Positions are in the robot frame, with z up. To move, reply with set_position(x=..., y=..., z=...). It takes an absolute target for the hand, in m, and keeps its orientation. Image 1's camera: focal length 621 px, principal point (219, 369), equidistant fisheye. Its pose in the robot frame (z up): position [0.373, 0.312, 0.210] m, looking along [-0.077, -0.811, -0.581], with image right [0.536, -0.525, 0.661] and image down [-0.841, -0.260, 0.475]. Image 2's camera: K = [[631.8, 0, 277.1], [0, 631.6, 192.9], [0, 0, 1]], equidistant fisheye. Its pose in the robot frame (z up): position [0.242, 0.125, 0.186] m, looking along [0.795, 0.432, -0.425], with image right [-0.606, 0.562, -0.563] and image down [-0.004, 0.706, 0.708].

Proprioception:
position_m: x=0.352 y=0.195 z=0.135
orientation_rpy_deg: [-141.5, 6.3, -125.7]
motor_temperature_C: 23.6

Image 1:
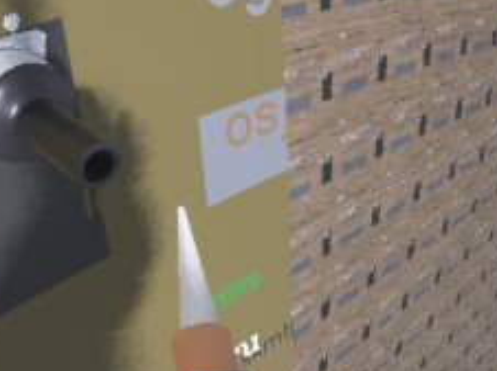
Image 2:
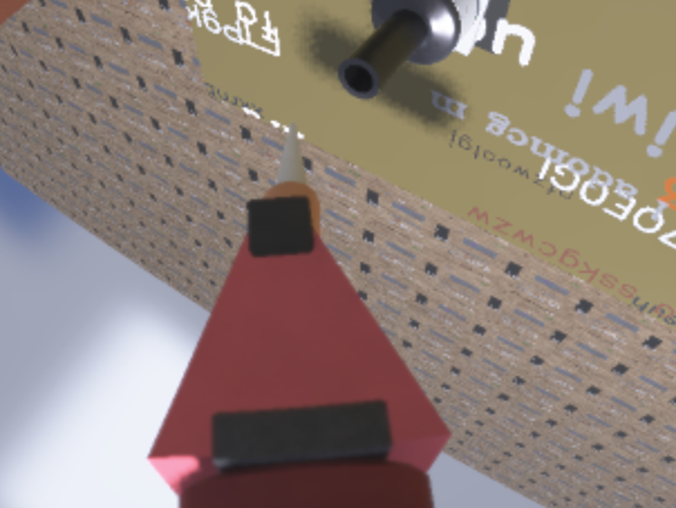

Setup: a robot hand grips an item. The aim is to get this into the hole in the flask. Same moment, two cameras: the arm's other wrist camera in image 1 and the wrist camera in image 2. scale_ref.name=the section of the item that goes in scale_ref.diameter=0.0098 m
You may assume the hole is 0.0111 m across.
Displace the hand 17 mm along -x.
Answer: set_position(x=0.335, y=0.195, z=0.135)

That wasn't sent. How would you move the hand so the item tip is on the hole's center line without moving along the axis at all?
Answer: set_position(x=0.348, y=0.198, z=0.135)
